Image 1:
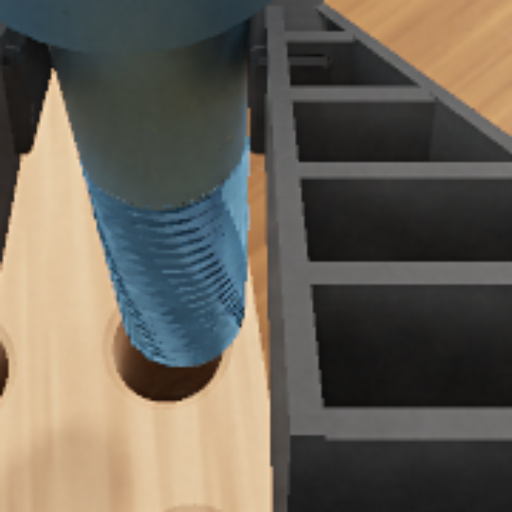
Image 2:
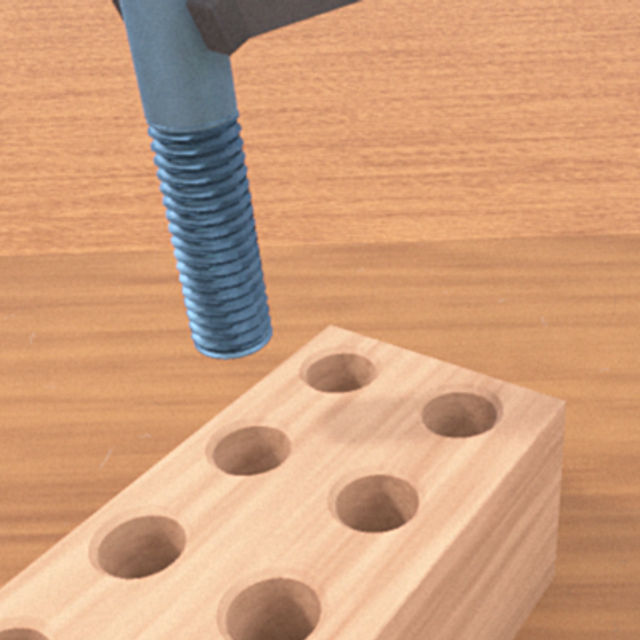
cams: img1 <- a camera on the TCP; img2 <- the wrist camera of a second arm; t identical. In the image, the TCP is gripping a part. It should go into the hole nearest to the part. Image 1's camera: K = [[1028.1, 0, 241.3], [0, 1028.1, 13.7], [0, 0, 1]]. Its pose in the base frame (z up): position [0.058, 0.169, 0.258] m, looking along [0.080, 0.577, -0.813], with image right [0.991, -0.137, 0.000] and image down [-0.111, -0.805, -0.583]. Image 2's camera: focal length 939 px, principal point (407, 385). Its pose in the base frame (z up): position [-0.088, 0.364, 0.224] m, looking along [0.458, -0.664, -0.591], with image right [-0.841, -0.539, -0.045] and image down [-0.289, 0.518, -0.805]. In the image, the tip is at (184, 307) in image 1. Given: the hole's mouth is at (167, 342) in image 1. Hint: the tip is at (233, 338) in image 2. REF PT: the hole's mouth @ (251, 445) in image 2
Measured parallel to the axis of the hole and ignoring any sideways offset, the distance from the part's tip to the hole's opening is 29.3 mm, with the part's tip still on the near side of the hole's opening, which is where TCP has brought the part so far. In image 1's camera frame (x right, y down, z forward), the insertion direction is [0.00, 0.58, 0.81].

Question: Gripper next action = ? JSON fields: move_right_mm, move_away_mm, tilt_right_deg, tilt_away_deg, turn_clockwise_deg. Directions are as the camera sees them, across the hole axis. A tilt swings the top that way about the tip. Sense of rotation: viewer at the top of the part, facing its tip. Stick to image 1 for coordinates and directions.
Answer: {"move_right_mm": -3.7, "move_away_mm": 4.6, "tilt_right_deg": 0, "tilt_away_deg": 0, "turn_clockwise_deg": 0}
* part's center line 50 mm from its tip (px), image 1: (165, 158)
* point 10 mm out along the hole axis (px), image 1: (164, 324)
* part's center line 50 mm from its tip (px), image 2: (197, 144)
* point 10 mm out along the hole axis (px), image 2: (245, 415)
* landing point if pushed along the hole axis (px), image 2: (250, 431)
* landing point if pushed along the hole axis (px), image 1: (191, 363)
